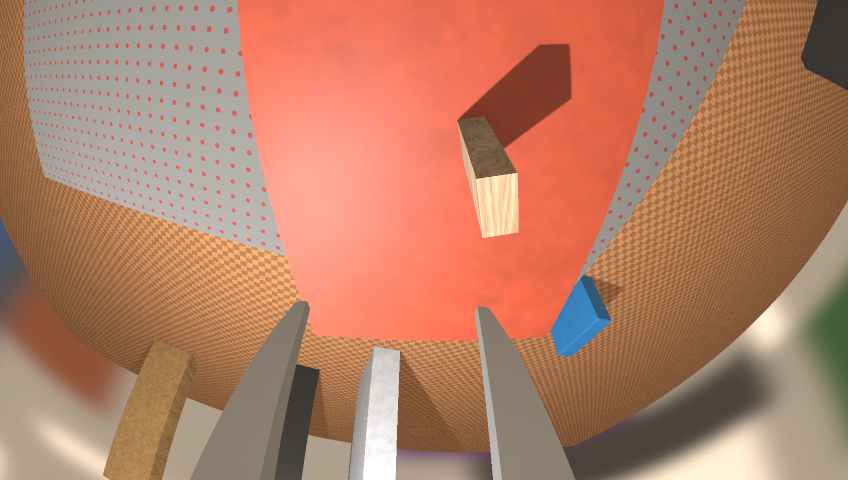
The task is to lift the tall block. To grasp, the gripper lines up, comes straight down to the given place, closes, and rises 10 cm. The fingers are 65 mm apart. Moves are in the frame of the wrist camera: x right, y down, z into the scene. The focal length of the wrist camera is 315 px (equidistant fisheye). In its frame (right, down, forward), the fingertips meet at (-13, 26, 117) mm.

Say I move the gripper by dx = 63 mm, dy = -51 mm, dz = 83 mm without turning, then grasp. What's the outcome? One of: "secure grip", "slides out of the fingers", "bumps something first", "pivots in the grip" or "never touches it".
never touches it

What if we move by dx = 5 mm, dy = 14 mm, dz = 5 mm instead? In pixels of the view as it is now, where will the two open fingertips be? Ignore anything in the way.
(326, 335) and (485, 339)

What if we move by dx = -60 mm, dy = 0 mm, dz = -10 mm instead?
(180, 298) and (313, 314)

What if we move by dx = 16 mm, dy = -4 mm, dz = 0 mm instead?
(347, 296) and (516, 298)

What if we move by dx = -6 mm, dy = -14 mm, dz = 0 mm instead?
(293, 269) and (460, 274)

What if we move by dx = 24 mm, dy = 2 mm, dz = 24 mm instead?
(376, 300) and (516, 301)

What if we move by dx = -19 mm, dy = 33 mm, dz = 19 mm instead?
(291, 361) and (425, 369)

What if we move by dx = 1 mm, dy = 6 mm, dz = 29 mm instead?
(332, 305) and (467, 308)

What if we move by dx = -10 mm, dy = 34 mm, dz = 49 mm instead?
(326, 344) and (442, 349)
